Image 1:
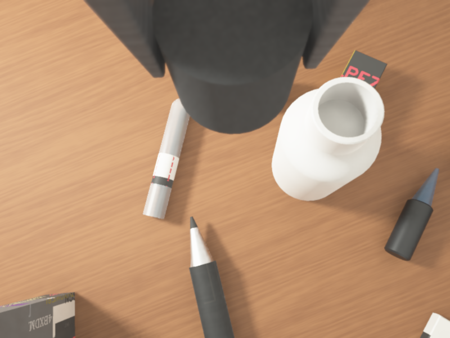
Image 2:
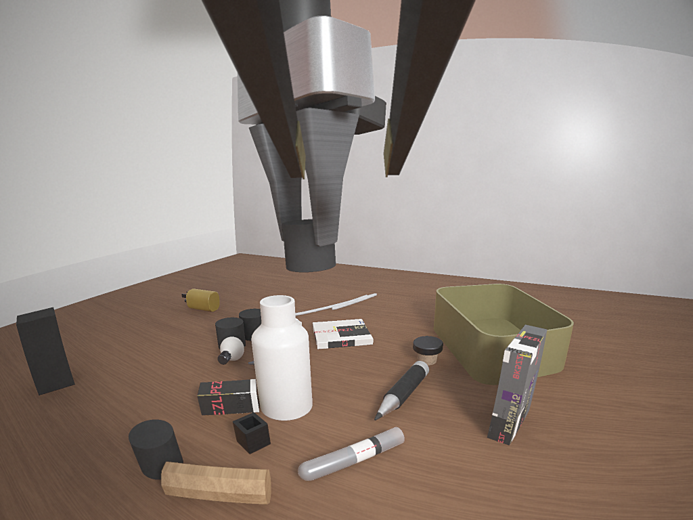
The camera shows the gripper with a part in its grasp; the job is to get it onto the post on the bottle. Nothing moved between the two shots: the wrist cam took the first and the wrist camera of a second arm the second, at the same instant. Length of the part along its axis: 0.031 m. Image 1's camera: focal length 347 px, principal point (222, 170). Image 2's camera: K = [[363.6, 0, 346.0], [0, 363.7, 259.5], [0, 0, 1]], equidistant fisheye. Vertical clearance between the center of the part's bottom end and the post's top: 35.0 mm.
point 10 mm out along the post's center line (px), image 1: (355, 99)
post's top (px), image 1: (347, 109)
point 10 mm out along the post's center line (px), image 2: (276, 288)
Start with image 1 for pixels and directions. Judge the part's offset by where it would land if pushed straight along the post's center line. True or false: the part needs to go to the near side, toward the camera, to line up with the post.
False
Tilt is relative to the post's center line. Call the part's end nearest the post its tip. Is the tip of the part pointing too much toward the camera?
Yes
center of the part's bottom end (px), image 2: (311, 266)
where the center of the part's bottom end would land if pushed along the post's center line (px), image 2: (312, 314)
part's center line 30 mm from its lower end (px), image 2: (307, 222)
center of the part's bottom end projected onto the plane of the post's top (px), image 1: (238, 120)
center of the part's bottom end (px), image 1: (233, 80)
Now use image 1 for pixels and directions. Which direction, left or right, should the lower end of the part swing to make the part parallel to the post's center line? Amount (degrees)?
right, 2 deg
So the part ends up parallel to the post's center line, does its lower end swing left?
no
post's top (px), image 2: (277, 300)
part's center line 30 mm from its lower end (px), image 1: (231, 13)
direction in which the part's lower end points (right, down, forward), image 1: [0.05, 0.23, 0.97]
